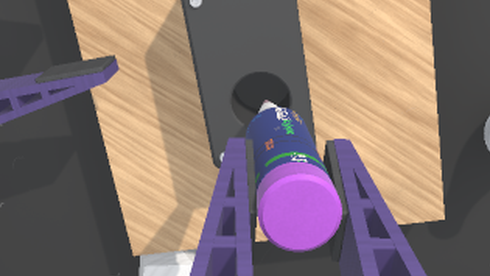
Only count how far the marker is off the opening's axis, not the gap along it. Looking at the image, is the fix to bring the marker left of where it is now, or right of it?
The fix is to bring it left.
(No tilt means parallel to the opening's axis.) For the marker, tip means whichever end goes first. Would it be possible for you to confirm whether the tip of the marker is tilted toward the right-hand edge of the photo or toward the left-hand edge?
It is tilted toward the left-hand edge.
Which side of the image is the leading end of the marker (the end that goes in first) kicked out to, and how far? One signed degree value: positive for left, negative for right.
5°
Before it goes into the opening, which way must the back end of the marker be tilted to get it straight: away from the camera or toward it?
The back end must be tilted 5° away from the camera.
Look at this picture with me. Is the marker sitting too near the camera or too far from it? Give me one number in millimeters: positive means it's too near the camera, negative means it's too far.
+3.8 mm
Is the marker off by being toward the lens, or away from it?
Toward the lens, 3.8 mm.
